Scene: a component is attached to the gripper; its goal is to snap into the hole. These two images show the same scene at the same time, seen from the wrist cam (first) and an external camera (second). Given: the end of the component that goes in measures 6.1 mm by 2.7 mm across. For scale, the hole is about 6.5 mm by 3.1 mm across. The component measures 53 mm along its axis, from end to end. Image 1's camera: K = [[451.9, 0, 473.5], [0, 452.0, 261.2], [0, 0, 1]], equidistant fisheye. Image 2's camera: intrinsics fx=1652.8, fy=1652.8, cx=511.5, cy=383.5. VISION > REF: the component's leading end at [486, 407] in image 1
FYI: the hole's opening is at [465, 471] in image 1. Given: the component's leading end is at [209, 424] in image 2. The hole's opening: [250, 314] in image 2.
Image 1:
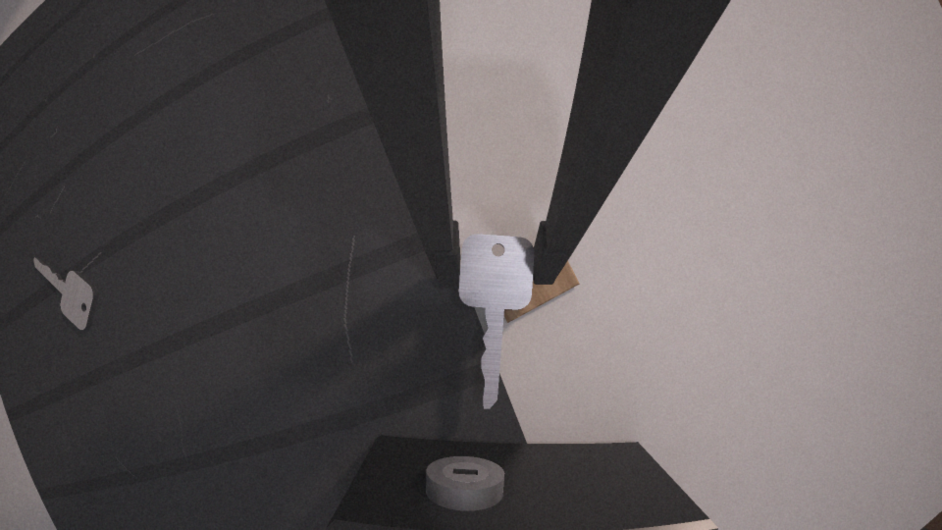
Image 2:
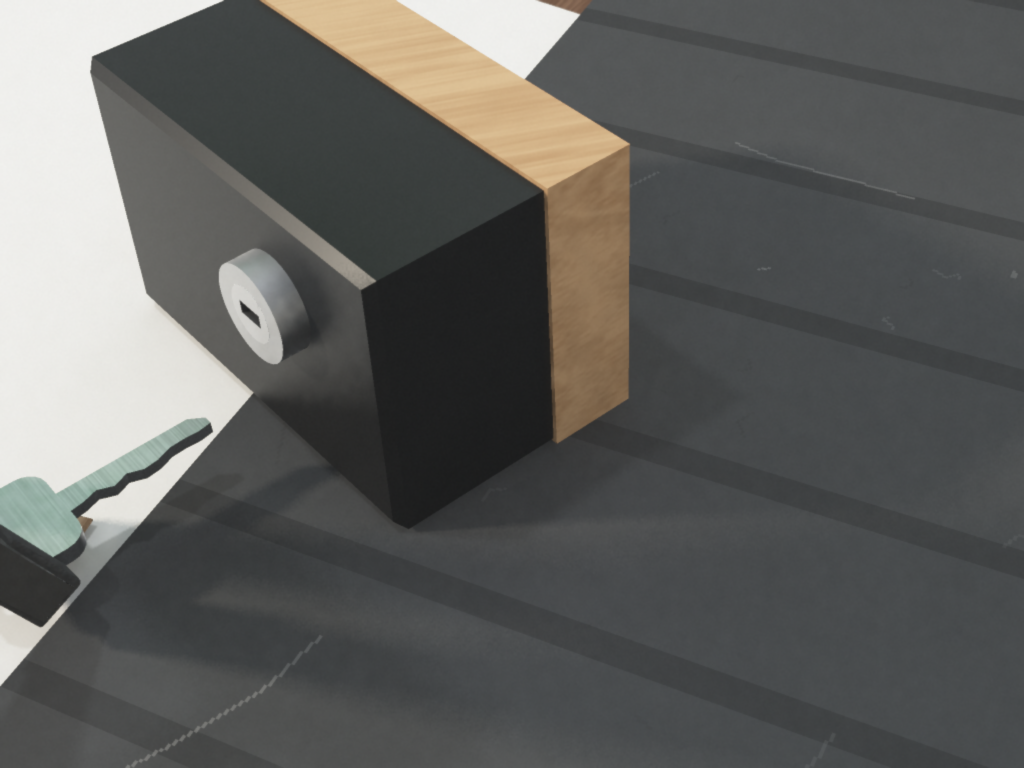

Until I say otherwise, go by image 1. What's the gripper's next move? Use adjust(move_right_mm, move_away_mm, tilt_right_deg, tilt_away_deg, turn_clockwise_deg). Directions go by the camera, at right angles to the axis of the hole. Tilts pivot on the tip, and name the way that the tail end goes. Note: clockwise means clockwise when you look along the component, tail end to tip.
adjust(-4.9, -25.6, -1, -2, 0)

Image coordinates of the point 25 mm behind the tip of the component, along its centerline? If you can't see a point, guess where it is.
[492, 328]

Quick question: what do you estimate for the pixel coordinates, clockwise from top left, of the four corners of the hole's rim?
[453, 468], [477, 469], [478, 475], [452, 473]

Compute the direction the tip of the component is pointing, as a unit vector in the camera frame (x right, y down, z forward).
[-0.07, 1.00, -0.04]

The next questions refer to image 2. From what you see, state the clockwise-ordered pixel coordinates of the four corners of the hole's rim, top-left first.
[239, 299], [258, 316], [261, 329], [241, 312]

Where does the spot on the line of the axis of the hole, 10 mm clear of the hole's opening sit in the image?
[203, 338]

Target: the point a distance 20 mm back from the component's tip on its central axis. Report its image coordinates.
[118, 476]

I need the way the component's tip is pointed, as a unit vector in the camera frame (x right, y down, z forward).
[0.78, -0.48, 0.41]

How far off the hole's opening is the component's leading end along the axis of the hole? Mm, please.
10.3 mm

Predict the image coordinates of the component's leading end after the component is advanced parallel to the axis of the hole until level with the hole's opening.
[254, 399]

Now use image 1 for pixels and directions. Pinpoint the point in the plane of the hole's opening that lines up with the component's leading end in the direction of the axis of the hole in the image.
[484, 437]

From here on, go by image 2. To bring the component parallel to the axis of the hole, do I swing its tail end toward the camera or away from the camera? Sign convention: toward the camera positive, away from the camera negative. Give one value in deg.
2

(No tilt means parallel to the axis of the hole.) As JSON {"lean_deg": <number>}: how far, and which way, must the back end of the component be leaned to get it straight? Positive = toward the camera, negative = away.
{"lean_deg": 2}
